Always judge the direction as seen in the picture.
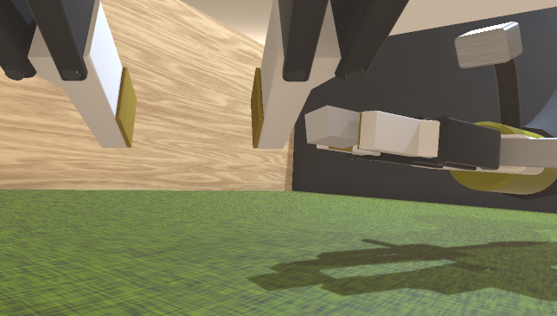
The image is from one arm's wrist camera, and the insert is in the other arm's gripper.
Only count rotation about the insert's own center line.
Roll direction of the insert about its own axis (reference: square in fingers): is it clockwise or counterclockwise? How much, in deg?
counterclockwise, 13.6°
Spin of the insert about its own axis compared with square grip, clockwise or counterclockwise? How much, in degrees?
counterclockwise, 13.6°
